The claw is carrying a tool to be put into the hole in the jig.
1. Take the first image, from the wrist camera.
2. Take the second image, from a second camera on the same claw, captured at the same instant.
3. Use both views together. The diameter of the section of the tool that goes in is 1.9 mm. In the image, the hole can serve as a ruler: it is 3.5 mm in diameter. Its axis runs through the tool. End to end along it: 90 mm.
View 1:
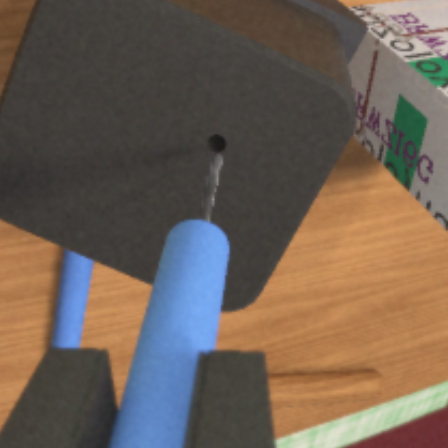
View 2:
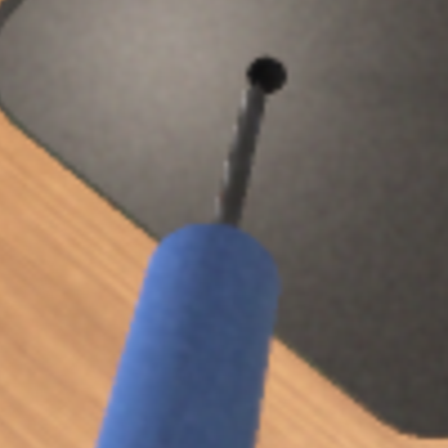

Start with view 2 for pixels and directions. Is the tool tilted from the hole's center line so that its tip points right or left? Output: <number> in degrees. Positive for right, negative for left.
0

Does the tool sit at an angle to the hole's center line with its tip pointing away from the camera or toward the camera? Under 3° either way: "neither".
neither

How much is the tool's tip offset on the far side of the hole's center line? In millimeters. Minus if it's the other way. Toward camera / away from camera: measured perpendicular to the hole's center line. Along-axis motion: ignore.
-0.5
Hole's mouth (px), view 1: (216, 143)
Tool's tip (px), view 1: (218, 153)
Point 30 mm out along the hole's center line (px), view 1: (198, 218)
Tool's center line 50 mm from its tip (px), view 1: (184, 308)
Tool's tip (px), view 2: (258, 84)
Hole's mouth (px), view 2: (266, 75)
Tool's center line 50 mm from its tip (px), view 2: (184, 409)
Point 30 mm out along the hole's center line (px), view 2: (232, 235)
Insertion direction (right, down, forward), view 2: [0.00, -0.48, 0.88]
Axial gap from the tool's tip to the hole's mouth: 3.6 mm
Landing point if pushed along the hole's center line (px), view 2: (261, 68)
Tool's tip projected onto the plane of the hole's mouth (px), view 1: (220, 145)
